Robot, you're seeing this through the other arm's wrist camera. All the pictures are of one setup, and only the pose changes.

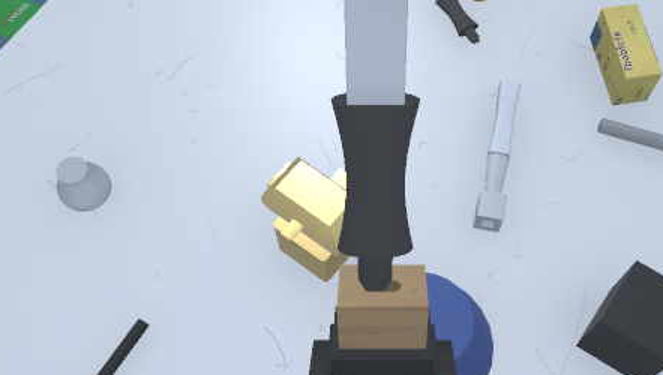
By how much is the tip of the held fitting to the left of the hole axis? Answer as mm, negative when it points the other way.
+1
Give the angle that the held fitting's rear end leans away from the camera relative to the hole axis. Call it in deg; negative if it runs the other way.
0
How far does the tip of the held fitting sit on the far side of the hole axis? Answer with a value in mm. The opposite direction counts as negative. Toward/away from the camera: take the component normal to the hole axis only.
-4
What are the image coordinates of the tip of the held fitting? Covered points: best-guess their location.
(375, 289)
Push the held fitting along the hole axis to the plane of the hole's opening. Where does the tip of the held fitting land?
(375, 300)

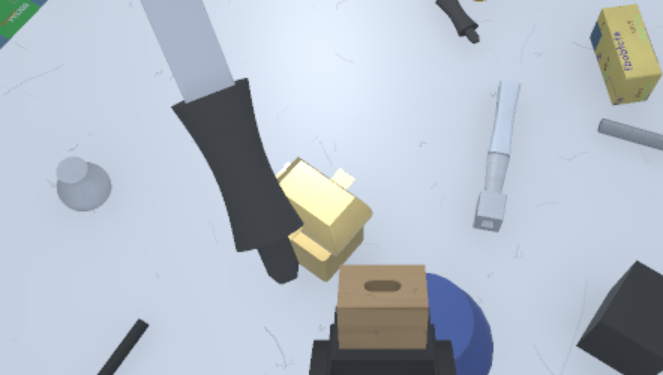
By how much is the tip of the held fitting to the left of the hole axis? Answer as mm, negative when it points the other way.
+18
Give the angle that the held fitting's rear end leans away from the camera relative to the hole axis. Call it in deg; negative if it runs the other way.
+11
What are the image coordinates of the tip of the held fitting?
(288, 280)
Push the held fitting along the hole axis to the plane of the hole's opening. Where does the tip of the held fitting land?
(289, 287)

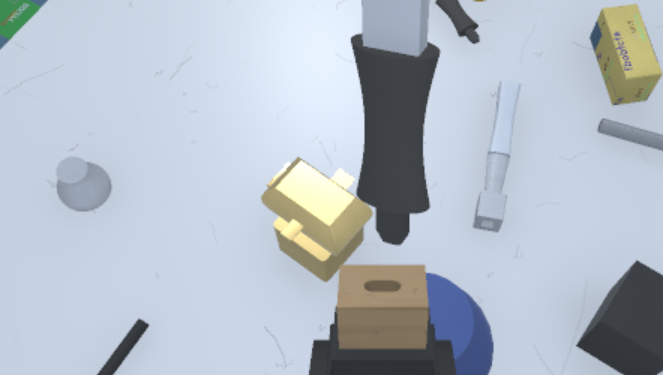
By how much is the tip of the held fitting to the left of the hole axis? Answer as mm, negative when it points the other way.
-2
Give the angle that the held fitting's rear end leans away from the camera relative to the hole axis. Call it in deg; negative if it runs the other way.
-7
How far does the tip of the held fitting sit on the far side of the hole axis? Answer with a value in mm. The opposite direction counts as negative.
-1
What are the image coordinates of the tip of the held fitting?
(392, 241)
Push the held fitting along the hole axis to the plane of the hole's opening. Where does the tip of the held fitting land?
(391, 287)

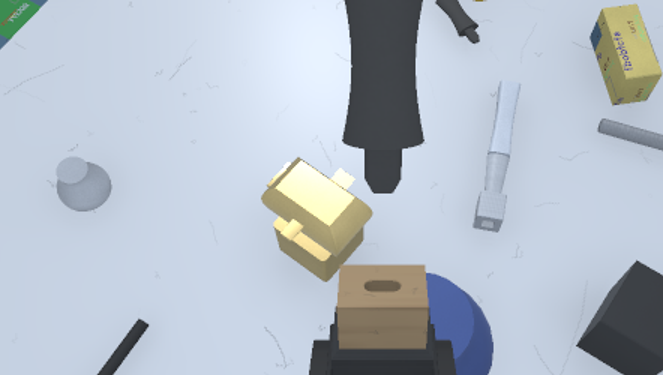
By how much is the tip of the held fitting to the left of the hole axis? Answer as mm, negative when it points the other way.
0
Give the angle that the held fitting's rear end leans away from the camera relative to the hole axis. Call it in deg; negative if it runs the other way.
0
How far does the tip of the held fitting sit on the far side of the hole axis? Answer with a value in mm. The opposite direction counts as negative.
0
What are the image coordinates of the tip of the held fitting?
(382, 191)
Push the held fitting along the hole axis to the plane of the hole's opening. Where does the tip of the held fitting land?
(382, 285)
